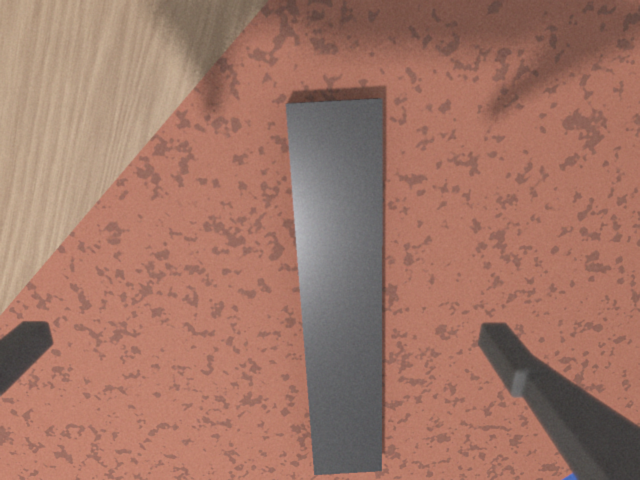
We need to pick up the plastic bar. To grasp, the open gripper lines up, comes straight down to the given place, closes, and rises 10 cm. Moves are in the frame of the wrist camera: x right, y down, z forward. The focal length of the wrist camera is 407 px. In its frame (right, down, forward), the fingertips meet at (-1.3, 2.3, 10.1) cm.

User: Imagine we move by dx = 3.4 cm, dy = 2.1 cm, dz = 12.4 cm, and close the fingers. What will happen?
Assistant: It's held firmly, and lifts cleanly.

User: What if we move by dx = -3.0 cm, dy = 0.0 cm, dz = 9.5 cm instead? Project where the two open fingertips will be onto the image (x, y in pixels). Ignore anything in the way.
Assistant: (120, 287) and (339, 288)
